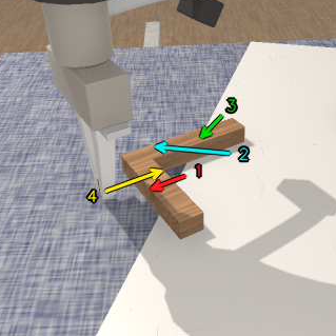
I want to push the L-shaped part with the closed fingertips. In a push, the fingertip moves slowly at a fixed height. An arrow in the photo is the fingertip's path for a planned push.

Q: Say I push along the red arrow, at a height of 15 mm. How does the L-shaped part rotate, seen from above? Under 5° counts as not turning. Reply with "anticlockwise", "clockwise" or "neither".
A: clockwise
